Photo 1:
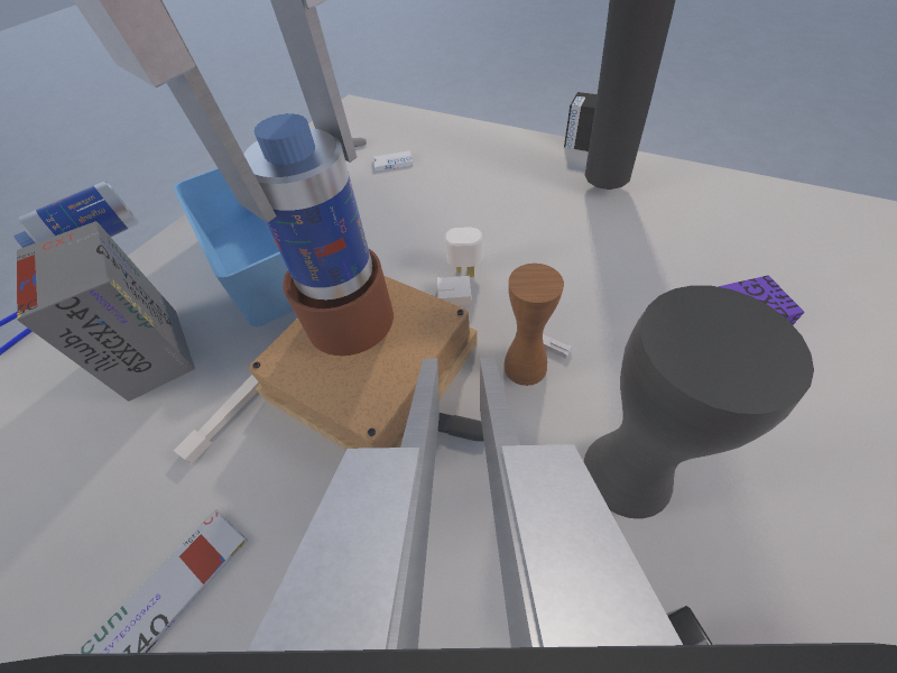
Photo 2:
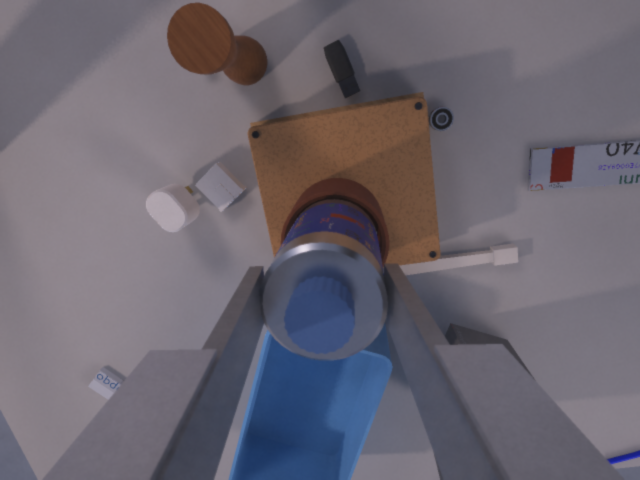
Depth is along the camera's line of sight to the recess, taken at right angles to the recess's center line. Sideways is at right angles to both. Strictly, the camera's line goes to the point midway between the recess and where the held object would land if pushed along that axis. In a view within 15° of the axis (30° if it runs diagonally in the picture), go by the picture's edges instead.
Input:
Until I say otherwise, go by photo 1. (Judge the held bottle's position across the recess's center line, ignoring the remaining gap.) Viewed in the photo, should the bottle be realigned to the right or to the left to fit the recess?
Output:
Left
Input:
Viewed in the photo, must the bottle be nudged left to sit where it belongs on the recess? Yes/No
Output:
Yes
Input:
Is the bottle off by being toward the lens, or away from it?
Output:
Toward the lens, 3 mm.
